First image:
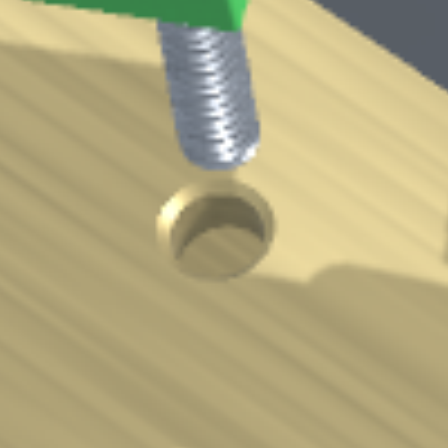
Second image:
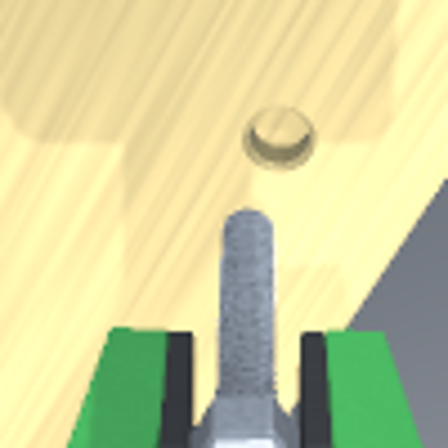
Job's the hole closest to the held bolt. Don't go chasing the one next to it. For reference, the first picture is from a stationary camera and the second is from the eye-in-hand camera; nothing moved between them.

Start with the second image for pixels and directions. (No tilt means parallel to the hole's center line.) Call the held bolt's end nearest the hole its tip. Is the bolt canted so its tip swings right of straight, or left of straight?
Left

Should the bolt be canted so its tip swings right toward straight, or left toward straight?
Right

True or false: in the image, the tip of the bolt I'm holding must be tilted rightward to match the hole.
True

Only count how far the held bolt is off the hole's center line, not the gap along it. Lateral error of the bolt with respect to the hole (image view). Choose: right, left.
Left

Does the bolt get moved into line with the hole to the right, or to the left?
right

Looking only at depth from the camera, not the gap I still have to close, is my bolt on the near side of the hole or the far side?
It's on the far side.

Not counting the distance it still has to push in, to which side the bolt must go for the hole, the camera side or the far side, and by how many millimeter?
To the camera side, 3.5 mm.
